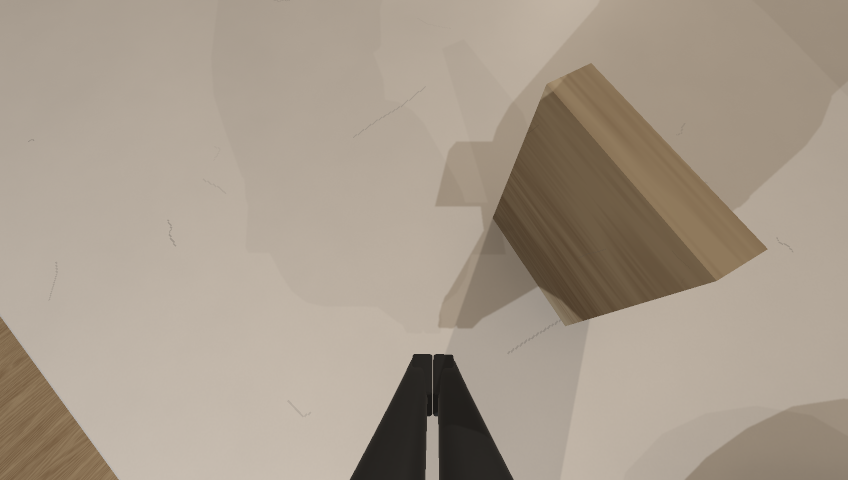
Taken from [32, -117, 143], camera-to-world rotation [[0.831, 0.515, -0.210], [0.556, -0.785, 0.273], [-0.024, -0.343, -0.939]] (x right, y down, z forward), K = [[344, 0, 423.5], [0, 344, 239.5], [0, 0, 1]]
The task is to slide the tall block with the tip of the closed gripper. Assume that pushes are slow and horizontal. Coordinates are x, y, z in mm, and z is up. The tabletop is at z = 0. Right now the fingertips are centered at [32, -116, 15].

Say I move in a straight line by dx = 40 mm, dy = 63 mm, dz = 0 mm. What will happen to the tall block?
It slides, and turns counterclockwise by about 45° (seen from above).

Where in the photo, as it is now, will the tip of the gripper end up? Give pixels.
[615, 278]

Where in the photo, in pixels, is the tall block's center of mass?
[574, 227]

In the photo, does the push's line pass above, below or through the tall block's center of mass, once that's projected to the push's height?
Below it

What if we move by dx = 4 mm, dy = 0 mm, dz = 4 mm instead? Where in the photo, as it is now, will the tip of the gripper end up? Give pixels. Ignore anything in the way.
[442, 370]
